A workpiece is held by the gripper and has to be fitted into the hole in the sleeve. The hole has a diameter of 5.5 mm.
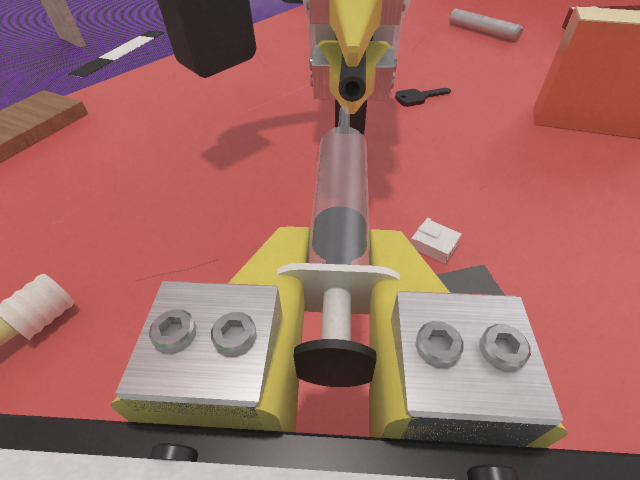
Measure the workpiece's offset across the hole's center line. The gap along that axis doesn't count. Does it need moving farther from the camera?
Yes.

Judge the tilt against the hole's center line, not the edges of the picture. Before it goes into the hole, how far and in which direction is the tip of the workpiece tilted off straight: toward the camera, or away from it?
2.1° toward the camera

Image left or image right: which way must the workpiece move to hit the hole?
Image right

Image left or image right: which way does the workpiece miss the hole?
Image left
